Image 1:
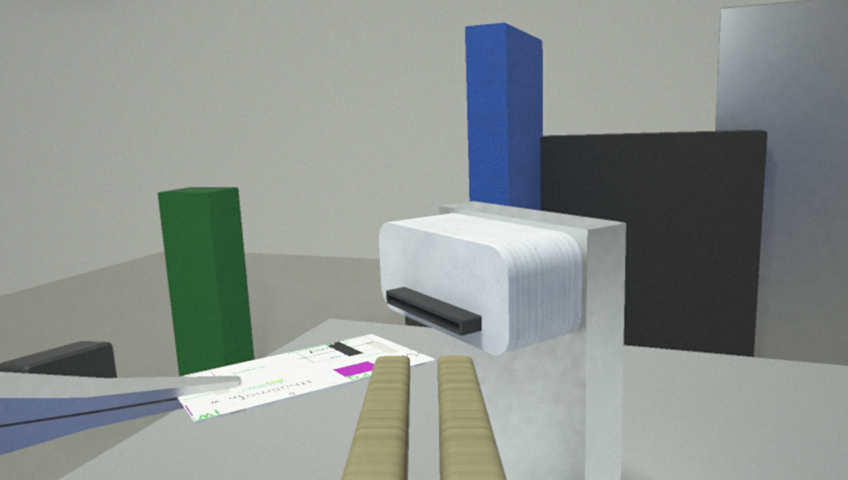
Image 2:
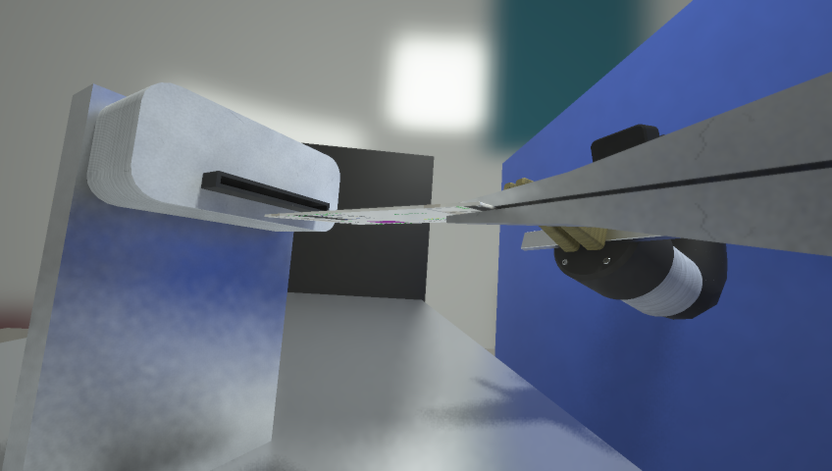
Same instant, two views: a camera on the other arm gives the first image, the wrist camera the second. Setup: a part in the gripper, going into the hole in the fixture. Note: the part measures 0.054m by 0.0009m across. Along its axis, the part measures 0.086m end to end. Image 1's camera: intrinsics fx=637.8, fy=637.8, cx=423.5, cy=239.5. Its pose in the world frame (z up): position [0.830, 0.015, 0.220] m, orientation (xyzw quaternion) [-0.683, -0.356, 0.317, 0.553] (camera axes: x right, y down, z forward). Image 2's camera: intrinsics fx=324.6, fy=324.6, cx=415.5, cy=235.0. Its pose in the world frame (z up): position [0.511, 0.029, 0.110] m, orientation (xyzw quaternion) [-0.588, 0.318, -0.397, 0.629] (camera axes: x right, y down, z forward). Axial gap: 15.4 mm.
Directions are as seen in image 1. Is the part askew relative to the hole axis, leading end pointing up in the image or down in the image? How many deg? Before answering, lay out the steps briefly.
Leading end at (401, 346)
50 mm back along its center line: (281, 375)
If it were straight, that would be at (283, 377)
The difference has a component of 2.5 px up in the image
At about 2.76 px/mm, that's 2.5 / 2.76 = 0.9 mm
Its rear end leans asin(0.9 / 50) = 1° that way, so its leading end points down in the image
=> 1 deg down

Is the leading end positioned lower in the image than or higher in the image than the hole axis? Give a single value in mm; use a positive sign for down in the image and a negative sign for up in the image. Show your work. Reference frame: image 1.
Leading end at (401, 346), hole at (420, 311)
Gap along the axis ≈ 15.4 mm
Pushed straight in, it lands at (432, 338)
Its miss has a component of 29.2 px down in the image
Scale that way ≈ 2.38 px/mm
Offset = 29.2 / 2.38 = 12.3 mm
=> 12.3

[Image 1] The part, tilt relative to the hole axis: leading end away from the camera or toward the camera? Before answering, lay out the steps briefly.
If it were straight, the part would be seen about 62° from end-on
It's seen about 64° from end-on
Its rear end leans 64 - 62 = 2° away from the camera, so its leading end points toward the camera
=> toward

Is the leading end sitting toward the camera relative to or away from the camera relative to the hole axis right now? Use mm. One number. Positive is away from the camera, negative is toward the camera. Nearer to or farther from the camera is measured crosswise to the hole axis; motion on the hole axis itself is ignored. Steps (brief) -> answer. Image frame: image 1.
Image 1: leading end at (401, 346), hole at (420, 311)
Image 2: leading end at (319, 220), hole at (282, 196)
Let g be the gap along the axis, d the offset away from image 1's camera, and s the offset downward in image 1
s ≈ 12.3 mm
In image 1 it looks 10.9 mm out along the axis: 0.86 g + 0.51 d - 0.01 s = 10.9
In image 2 it looks 13.9 mm out along the axis: 0.63 g - 0.78 d + 0.06 s = 13.9
Solving: g = 15.4 mm, d = -4.4 mm
=> -4.4

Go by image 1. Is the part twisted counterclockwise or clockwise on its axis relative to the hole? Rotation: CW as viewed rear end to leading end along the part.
counterclockwise

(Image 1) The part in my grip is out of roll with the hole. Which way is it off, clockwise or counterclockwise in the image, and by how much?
Counterclockwise, by 6°.

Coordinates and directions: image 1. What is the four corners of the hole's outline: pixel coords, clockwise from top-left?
(387, 294), (459, 323), (459, 331), (387, 300)

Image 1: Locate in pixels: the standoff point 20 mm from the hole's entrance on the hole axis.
(379, 320)

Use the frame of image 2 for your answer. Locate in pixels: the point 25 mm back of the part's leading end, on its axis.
(361, 218)

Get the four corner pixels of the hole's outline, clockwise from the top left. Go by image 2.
(221, 175), (327, 205), (326, 211), (220, 183)

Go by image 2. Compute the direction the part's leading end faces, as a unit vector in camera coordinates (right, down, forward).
[-0.85, 0.00, 0.52]

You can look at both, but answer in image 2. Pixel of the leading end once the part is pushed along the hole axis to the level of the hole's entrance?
(295, 220)
